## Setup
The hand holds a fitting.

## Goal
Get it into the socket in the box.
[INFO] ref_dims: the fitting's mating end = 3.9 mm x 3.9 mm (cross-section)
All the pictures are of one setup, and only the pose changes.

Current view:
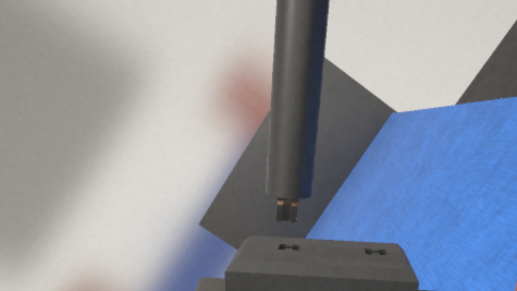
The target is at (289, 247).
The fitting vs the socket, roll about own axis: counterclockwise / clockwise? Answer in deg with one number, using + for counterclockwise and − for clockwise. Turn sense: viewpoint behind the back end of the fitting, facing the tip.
1
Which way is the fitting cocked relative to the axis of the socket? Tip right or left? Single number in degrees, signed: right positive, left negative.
-2
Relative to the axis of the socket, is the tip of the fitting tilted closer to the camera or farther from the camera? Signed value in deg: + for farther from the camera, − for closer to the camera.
0
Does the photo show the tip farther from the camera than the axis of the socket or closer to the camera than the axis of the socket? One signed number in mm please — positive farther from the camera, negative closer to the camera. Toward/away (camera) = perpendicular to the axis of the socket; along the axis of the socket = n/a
-0.8
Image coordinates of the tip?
(286, 219)
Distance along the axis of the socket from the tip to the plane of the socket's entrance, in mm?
5.7 mm

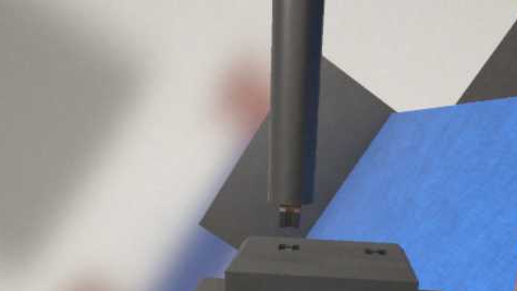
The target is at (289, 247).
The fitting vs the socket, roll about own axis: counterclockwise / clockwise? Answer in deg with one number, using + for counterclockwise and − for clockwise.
0
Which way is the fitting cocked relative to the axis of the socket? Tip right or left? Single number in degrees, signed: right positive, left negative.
0
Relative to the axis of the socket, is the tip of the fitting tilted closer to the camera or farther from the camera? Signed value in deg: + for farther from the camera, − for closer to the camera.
0
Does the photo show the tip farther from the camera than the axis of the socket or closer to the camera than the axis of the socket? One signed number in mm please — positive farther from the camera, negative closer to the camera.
0.0
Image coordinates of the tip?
(289, 225)
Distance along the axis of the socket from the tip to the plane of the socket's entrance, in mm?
4.3 mm

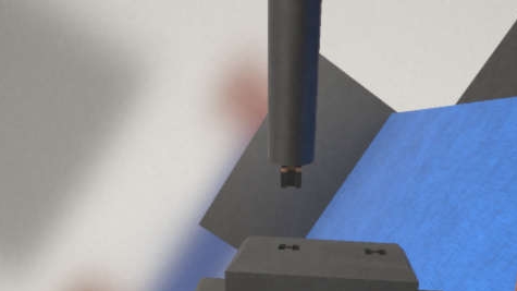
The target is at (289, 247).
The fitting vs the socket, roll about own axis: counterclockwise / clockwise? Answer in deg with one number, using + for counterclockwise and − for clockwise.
7
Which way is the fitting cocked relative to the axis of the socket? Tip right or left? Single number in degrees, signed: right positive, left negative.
1
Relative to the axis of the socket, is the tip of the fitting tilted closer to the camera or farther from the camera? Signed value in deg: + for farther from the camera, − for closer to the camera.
9
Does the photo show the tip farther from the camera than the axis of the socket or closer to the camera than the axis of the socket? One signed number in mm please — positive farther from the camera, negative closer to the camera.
1.8
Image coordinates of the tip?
(290, 184)
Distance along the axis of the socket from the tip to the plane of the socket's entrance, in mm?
12.1 mm

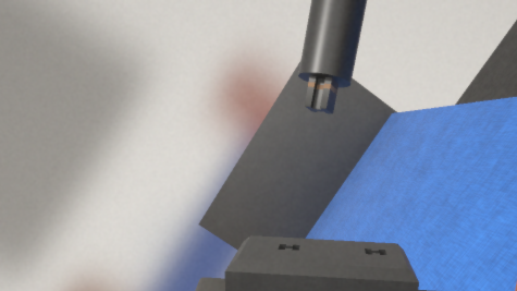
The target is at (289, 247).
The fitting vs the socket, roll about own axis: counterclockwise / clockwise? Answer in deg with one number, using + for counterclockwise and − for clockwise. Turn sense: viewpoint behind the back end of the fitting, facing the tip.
-19
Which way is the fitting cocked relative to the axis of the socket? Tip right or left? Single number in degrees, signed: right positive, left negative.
-8
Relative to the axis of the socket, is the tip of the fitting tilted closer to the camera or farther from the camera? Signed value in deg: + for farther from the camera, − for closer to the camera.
-11
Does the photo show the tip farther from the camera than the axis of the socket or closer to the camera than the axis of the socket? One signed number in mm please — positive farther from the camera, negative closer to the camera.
-7.9
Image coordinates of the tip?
(318, 110)
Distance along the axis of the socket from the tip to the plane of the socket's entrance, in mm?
26.2 mm

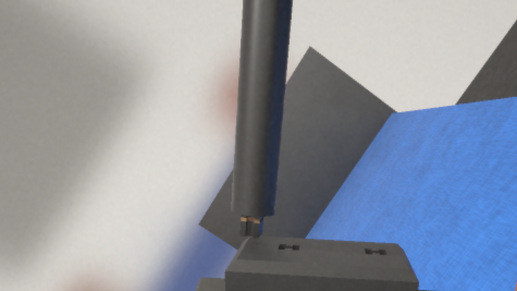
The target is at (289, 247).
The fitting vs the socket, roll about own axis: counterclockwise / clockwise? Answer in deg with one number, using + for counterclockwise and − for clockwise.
-5
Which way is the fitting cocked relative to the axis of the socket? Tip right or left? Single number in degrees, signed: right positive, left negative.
-3
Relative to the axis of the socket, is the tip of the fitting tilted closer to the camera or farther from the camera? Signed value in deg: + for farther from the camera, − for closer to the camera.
0
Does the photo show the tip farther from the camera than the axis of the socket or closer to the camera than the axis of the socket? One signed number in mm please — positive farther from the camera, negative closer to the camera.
5.2
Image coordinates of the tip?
(251, 235)
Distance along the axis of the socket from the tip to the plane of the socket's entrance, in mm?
0.9 mm

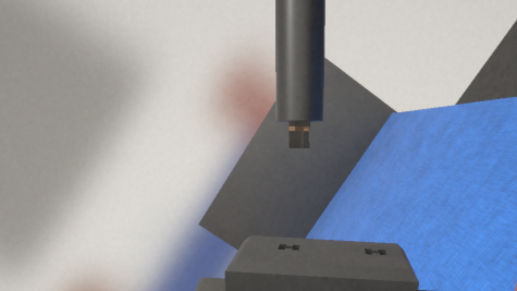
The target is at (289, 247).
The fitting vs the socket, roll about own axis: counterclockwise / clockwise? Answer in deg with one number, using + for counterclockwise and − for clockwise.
1
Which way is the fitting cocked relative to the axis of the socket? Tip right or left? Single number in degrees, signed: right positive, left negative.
2
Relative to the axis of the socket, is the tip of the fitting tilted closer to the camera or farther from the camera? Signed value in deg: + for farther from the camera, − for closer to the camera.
-4
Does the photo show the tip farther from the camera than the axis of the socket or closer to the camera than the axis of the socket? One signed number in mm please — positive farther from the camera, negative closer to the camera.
2.5
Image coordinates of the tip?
(299, 148)
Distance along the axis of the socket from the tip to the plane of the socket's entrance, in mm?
19.0 mm

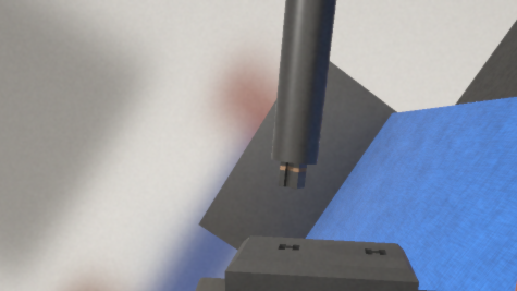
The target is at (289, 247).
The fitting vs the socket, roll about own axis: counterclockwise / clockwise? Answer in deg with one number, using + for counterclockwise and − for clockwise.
-20
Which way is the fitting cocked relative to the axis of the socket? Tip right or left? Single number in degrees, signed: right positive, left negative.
-4
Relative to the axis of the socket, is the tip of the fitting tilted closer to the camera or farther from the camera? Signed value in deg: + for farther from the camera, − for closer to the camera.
-1
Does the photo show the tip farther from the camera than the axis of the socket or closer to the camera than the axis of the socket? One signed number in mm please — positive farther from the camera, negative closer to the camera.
1.9
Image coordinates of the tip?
(291, 187)
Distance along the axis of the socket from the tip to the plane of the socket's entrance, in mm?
11.7 mm

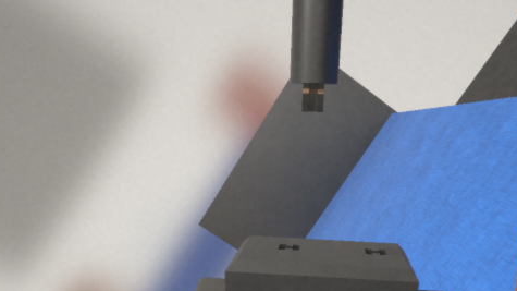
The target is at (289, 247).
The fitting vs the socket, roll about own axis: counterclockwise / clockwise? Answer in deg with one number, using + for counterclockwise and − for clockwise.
1
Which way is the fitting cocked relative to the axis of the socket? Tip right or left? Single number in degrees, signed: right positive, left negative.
0
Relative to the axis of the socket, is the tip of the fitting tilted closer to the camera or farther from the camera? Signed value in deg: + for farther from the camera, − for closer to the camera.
0
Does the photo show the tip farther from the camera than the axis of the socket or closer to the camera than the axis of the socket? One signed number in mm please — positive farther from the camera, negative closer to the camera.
3.2
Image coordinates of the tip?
(312, 111)
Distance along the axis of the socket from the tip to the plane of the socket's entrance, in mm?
25.7 mm
